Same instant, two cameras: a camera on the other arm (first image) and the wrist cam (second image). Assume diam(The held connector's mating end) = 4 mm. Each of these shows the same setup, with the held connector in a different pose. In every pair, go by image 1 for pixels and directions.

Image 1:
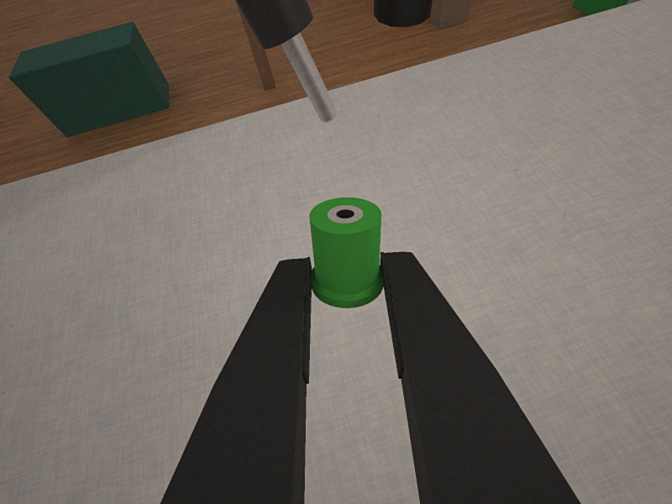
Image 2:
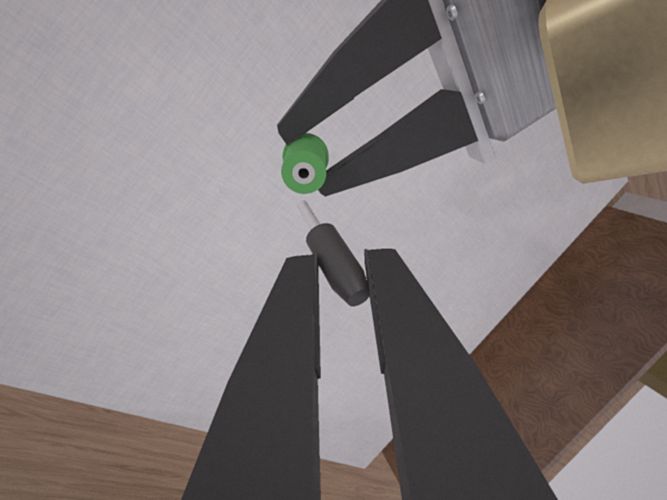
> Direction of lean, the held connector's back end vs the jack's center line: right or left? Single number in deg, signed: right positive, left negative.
-22
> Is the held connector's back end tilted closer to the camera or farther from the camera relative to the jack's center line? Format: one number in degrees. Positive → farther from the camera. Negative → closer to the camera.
-14
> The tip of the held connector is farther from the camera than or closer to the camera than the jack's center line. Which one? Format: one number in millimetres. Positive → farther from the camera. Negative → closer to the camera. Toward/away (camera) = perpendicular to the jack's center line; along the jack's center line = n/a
1.3
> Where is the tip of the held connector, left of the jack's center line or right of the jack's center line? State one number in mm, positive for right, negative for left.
-2.7
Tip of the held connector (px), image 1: (330, 118)

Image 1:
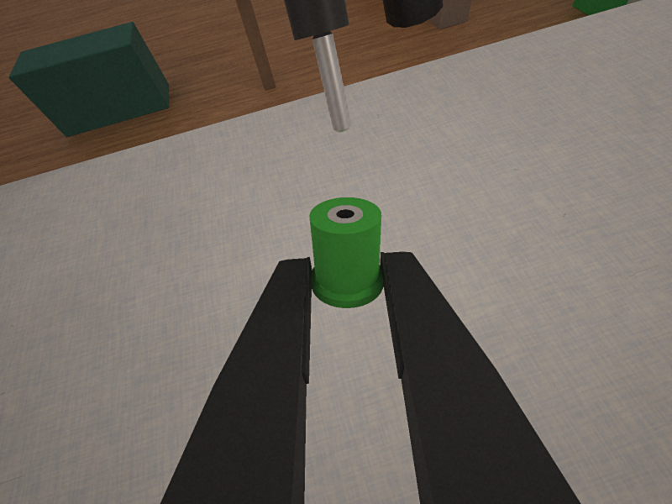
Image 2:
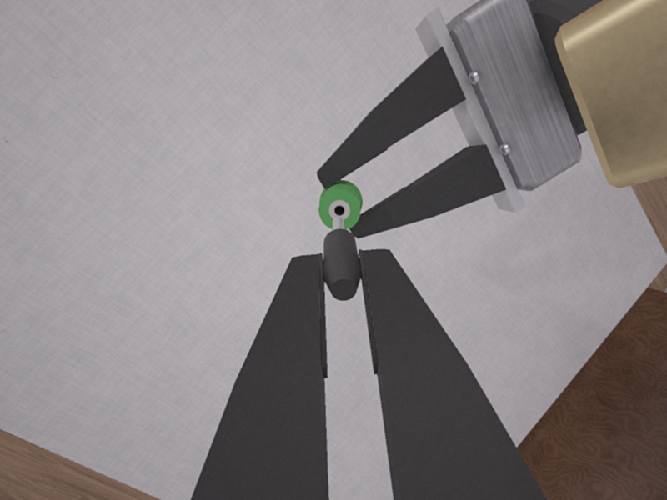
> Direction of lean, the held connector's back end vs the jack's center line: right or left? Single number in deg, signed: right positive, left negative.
-11
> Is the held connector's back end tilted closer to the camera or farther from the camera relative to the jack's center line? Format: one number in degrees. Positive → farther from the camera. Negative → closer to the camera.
1
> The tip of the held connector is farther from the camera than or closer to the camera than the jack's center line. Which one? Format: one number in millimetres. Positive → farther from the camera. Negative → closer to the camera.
-0.2
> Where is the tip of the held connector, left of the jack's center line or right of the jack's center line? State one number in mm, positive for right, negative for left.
0.0
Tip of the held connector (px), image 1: (342, 129)
